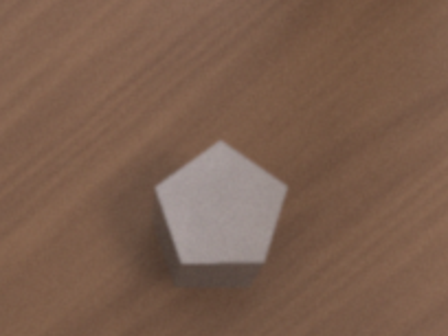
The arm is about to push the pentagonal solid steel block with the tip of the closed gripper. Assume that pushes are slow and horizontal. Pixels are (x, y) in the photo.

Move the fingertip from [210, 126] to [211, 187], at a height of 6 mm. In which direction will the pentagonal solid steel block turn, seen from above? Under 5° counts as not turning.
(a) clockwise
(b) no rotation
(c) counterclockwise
b
